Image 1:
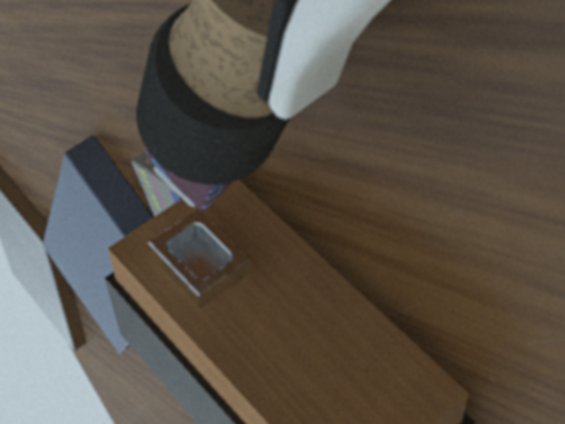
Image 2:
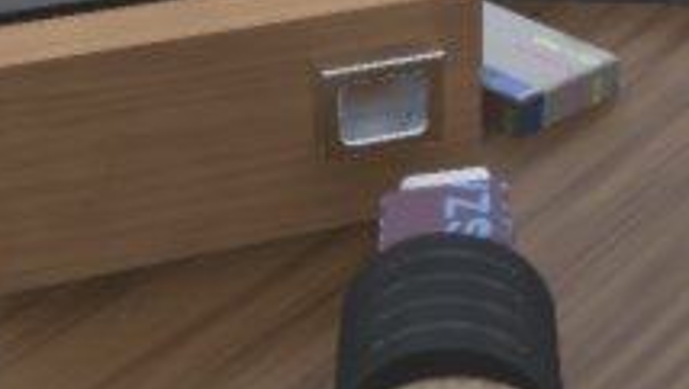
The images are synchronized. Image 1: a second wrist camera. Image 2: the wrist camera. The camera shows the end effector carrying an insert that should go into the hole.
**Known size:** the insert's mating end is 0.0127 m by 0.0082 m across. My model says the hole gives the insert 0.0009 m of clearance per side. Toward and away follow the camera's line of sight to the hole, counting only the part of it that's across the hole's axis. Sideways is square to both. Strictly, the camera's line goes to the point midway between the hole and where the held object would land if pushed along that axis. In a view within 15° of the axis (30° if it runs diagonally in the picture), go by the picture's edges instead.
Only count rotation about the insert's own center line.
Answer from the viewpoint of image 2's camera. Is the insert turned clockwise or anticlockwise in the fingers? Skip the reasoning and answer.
Anticlockwise

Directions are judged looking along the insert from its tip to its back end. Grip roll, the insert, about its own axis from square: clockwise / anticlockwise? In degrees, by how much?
Clockwise, 8.5°

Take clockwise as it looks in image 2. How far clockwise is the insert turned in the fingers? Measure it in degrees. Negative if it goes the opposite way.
-8.5
